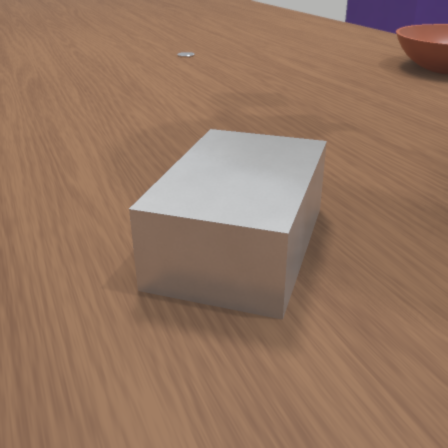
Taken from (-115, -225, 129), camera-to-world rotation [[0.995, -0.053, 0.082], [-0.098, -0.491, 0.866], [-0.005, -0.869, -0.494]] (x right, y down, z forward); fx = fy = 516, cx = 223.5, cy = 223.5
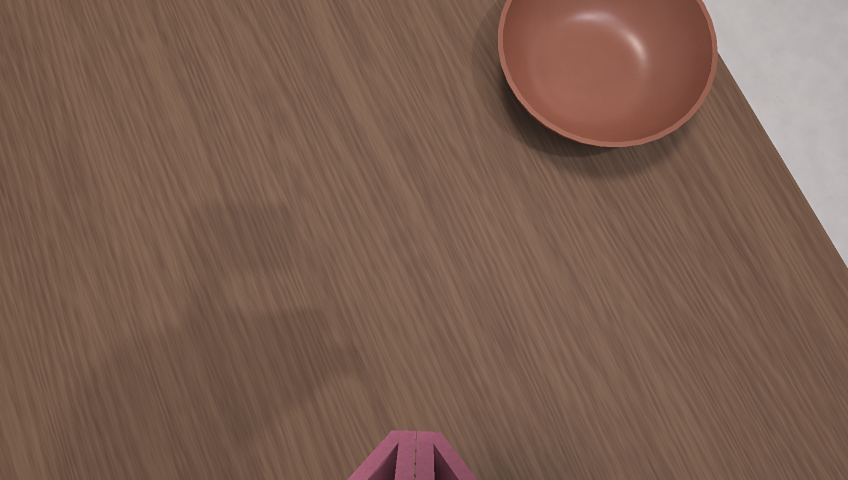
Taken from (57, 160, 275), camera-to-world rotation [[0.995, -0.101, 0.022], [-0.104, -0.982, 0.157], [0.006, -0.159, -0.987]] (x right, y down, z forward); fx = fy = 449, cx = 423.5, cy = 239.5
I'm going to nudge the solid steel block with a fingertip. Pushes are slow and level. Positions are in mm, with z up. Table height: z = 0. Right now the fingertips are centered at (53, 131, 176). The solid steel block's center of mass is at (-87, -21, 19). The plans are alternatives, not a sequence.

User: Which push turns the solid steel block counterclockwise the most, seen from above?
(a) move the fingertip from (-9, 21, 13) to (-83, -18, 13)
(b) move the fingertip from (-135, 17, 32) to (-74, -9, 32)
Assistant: (a)
